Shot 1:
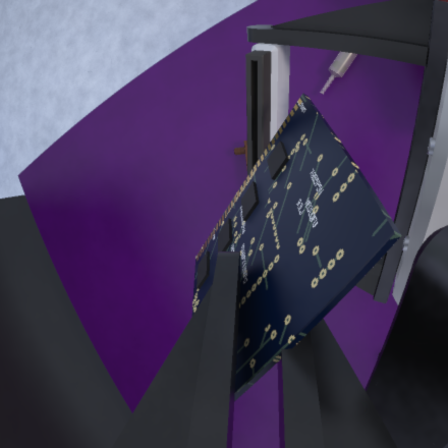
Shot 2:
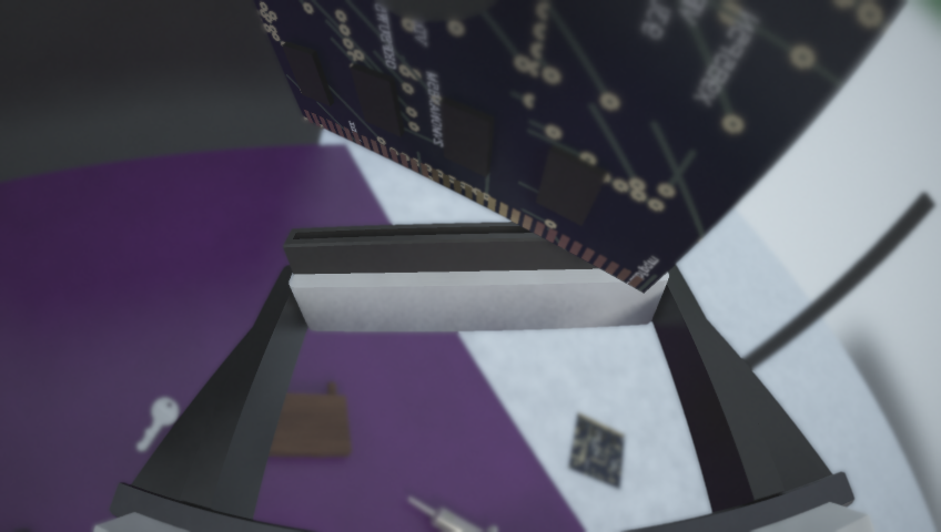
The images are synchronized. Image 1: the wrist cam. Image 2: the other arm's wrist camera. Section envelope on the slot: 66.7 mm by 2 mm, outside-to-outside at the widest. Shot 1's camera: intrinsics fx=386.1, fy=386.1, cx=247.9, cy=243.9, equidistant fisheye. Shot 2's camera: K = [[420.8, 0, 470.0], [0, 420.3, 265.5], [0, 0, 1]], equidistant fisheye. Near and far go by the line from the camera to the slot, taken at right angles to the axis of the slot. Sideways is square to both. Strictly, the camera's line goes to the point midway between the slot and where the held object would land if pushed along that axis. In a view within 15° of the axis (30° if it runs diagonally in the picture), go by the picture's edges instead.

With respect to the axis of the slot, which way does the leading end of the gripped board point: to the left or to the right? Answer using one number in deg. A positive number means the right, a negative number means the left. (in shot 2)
-1

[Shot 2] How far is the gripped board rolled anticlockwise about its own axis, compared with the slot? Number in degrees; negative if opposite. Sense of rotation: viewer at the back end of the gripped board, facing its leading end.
-31

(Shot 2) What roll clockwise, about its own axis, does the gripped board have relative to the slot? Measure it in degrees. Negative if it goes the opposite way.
31

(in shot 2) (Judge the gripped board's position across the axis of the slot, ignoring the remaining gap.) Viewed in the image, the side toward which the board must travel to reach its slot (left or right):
Right

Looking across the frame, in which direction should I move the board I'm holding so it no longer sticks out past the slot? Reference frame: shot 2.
To the right.

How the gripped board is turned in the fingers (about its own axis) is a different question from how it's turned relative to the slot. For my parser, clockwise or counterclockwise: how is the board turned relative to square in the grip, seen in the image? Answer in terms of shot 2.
clockwise

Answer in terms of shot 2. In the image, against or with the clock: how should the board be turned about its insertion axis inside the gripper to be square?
against the clock

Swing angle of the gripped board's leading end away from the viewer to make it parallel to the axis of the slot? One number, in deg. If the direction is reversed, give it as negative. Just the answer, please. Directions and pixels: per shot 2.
-25

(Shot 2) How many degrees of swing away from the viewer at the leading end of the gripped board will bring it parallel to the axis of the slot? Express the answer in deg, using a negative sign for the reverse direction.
-25
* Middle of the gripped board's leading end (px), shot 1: (245, 183)
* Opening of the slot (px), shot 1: (254, 162)
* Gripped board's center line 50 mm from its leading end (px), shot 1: (258, 301)
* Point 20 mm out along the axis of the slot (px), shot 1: (229, 192)
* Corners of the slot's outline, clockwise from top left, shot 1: (250, 62), (257, 63), (257, 242), (252, 240)
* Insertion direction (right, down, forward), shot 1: [0.37, -0.59, 0.72]
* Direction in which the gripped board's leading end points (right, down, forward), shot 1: [-0.06, -0.61, 0.79]
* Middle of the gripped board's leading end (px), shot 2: (455, 188)
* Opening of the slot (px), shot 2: (478, 230)
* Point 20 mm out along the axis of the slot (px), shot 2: (475, 120)
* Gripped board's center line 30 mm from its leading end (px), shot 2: (448, 31)
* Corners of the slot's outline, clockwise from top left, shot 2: (300, 232), (655, 225), (659, 232), (296, 239)
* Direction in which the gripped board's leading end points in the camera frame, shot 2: [0.00, 0.38, 0.92]
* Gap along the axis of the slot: 8.4 mm
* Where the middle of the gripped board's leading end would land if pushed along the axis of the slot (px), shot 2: (458, 230)
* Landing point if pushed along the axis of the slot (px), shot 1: (255, 171)

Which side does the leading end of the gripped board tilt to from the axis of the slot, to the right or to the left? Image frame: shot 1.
Left

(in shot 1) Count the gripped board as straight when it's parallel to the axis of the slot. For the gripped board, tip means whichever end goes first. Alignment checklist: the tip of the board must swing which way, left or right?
right
